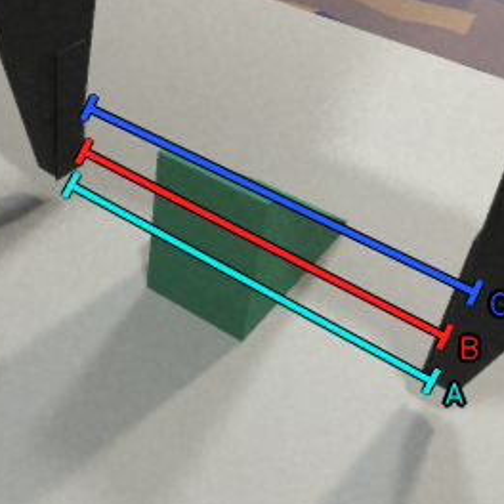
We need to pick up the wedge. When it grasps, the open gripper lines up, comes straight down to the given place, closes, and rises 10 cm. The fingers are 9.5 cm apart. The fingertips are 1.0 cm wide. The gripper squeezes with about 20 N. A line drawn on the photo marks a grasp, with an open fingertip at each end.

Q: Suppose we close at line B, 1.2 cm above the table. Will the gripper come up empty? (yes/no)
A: no
